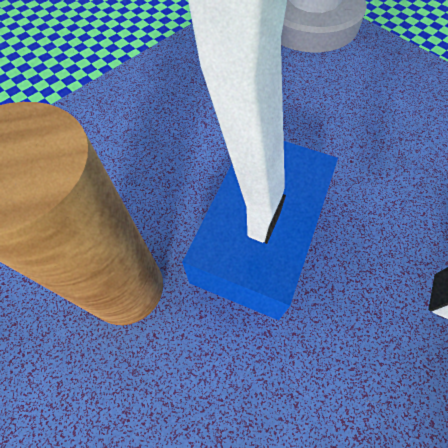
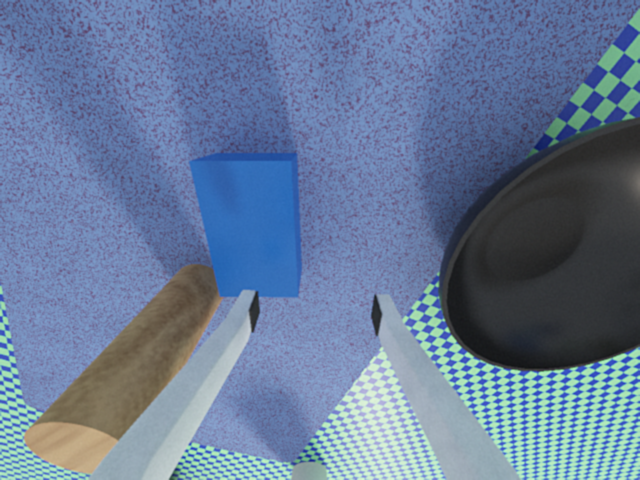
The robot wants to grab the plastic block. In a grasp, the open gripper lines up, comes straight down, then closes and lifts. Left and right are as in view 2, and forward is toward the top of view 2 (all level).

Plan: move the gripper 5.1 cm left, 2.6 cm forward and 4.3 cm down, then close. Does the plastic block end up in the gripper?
No

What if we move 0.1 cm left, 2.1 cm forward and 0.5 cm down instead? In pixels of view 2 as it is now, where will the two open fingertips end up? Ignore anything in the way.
[254, 264] and [372, 267]

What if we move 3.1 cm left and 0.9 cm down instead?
[210, 290] and [316, 293]

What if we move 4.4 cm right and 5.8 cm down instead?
[334, 251] and [416, 254]

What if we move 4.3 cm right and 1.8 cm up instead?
[339, 327] and [468, 331]

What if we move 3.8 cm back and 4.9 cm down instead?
[278, 298] and [356, 300]

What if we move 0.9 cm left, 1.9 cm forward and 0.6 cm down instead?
[241, 266] and [356, 270]

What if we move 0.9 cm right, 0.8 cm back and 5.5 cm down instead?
[288, 262] and [369, 265]
